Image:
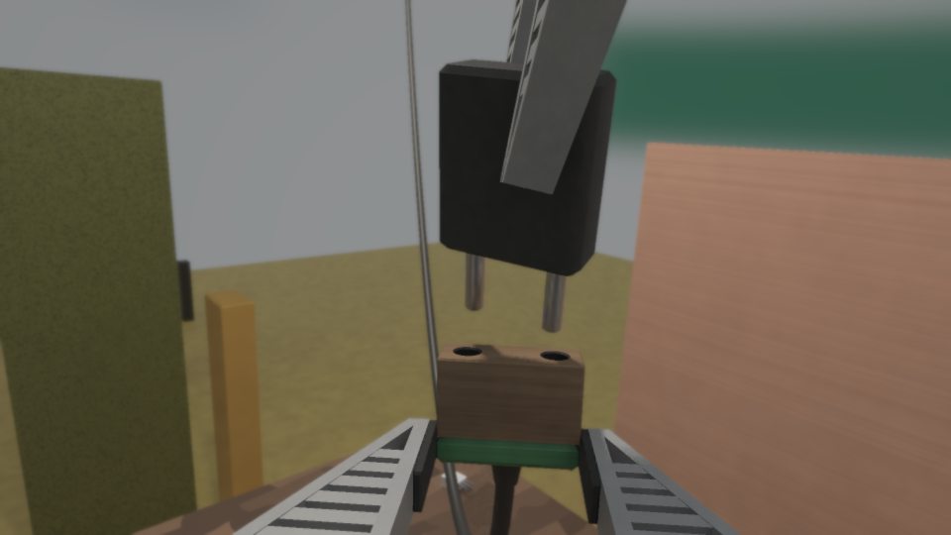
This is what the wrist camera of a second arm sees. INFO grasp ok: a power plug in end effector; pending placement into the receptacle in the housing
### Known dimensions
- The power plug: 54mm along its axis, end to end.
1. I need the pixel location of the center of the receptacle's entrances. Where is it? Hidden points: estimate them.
(511, 353)
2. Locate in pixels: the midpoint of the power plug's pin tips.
(511, 318)
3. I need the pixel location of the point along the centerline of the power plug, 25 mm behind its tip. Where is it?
(517, 213)
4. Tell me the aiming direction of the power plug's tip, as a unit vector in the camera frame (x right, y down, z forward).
[-0.03, 0.90, 0.43]
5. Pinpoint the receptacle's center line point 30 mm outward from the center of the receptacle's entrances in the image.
(516, 215)
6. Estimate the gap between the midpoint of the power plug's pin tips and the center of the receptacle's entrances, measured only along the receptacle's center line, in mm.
6.4 mm
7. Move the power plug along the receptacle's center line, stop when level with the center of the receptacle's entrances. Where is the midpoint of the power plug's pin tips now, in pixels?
(510, 345)
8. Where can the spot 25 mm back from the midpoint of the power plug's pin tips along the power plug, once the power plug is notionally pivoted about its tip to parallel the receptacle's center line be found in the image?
(516, 206)
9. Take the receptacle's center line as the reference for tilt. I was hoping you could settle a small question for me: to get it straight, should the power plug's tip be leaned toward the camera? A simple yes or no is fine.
Yes
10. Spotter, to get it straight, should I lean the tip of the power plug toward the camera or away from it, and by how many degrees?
Toward the camera, 16°
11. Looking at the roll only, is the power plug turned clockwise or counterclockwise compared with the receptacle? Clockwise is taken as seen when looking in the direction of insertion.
clockwise
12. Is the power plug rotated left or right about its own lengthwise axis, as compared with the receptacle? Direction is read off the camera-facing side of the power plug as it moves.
left
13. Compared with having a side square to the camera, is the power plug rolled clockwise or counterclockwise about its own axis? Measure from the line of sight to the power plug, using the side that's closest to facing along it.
clockwise
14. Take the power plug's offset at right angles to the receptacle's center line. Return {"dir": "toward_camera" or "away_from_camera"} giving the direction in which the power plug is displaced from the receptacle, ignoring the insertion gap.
{"dir": "away_from_camera"}
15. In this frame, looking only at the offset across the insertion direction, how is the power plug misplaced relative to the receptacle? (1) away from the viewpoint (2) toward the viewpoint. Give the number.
1
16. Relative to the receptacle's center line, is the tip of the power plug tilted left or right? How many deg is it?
left, 1°
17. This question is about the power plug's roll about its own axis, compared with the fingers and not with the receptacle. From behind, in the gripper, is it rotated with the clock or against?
with
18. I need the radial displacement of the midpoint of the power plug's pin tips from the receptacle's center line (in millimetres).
5.7 mm
